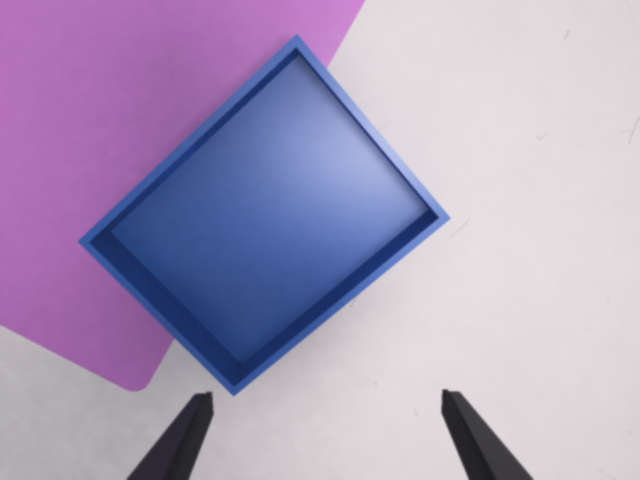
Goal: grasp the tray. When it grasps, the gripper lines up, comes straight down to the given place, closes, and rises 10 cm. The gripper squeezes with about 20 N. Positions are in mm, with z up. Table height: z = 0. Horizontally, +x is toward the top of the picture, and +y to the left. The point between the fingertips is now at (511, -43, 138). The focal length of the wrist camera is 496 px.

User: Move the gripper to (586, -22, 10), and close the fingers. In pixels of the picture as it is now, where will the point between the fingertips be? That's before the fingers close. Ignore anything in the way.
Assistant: (284, 128)

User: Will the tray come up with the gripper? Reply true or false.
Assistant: false

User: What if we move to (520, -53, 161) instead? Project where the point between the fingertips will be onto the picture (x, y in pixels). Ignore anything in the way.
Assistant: (370, 422)

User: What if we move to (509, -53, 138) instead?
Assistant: (363, 409)

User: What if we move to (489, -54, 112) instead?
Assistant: (358, 419)

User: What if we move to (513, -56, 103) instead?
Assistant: (364, 343)

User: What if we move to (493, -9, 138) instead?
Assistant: (210, 458)

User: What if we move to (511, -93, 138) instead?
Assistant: (504, 402)
